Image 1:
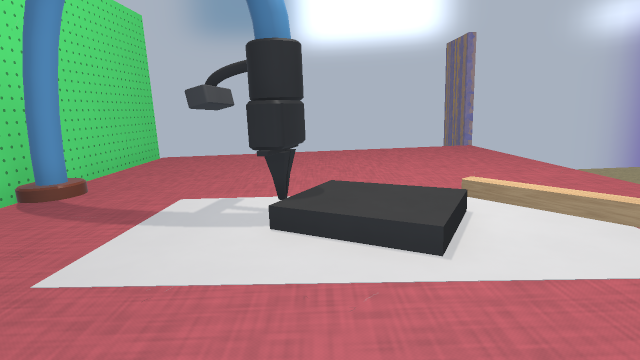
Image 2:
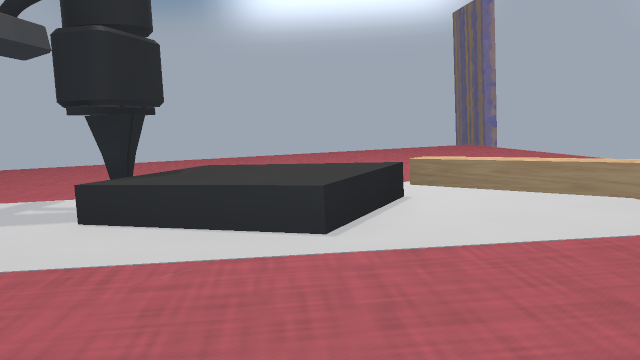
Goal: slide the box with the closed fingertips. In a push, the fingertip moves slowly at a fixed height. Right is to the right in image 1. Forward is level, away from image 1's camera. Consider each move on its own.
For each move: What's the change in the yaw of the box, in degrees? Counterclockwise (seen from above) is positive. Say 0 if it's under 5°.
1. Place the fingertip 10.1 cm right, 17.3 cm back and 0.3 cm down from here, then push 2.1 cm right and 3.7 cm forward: 12
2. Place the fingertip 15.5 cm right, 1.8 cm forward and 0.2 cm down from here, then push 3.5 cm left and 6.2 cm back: 0
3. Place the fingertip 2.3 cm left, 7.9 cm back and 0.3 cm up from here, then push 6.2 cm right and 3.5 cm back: 18
